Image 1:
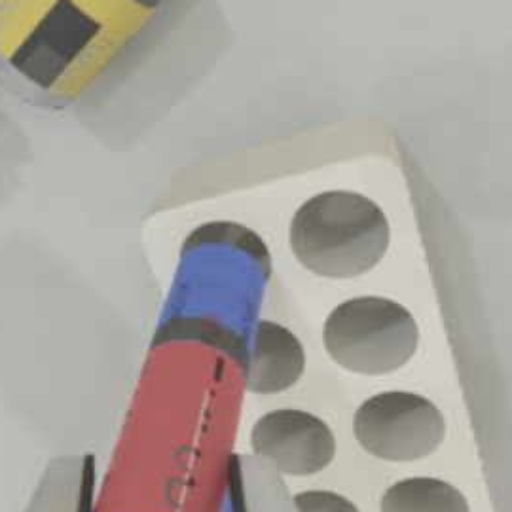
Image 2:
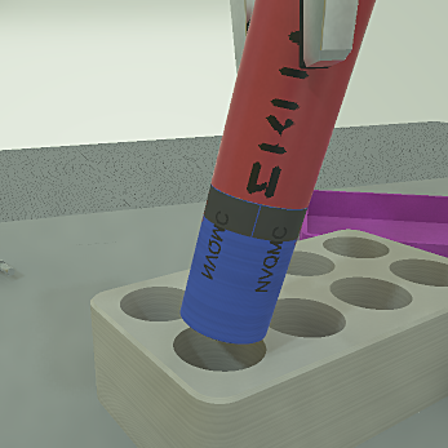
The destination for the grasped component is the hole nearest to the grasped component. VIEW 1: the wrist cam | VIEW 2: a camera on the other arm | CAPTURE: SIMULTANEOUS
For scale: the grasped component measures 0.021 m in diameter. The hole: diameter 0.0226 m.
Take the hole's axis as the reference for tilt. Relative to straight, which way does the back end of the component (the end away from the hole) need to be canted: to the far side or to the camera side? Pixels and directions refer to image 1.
Camera side
